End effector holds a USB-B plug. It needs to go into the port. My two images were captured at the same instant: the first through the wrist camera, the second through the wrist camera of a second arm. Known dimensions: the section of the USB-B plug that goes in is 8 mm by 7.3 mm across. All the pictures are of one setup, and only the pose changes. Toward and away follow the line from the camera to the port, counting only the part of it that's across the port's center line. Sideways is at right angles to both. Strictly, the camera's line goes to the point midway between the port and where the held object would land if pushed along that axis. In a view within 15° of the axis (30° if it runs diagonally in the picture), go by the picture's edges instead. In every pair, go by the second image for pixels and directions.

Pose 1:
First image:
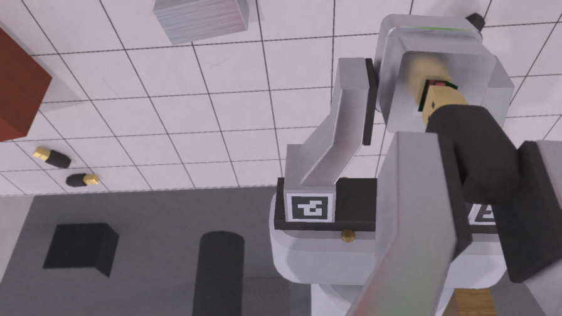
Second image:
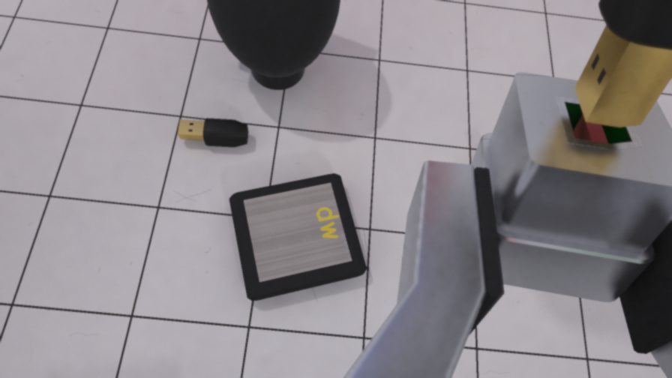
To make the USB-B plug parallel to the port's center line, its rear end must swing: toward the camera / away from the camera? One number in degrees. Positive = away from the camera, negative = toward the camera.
0
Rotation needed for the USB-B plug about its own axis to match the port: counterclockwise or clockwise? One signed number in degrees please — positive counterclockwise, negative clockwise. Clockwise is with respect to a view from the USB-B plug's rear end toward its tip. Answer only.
0

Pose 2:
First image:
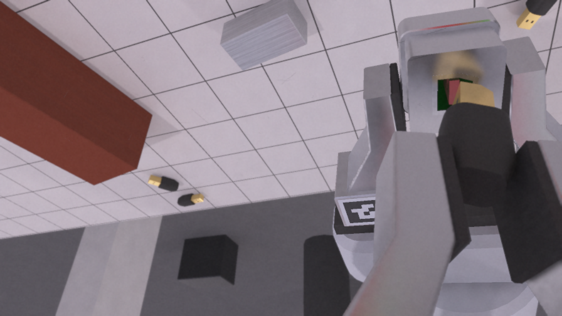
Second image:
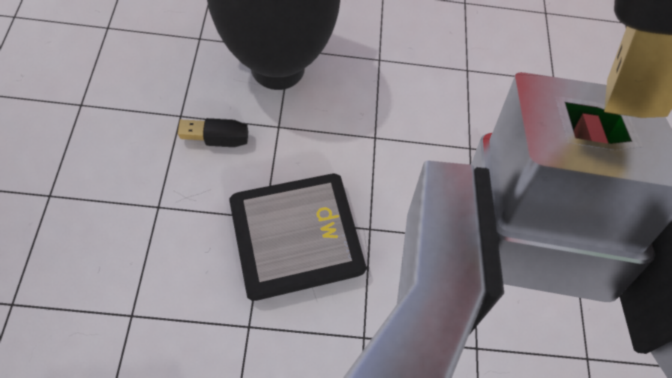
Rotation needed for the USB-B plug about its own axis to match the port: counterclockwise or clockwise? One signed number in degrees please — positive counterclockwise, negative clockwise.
14
